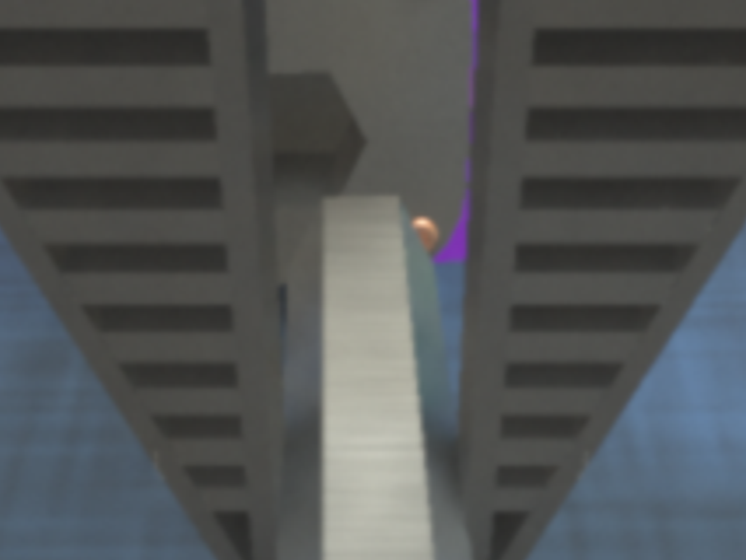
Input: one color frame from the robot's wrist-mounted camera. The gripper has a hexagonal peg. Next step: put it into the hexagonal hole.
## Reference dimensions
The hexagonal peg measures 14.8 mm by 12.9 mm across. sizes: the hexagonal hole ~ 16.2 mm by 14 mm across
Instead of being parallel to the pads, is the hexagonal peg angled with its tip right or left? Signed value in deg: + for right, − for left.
-1.3
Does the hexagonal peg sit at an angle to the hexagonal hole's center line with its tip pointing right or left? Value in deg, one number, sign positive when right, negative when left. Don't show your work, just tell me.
-0.7
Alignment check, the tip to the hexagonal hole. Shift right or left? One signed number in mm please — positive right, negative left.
-7
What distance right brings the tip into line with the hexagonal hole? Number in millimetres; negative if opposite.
-7
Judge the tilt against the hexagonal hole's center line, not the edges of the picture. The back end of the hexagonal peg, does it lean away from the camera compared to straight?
No
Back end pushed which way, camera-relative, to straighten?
Away from the camera.
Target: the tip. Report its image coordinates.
(361, 265)
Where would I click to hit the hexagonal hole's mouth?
(297, 142)
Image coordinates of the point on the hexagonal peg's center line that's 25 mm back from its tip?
(366, 376)
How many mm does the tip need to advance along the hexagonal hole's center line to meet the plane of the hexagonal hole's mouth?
31 mm
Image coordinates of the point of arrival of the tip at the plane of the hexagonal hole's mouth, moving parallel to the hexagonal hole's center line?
(360, 147)
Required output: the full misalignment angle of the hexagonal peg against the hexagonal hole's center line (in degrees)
2.5
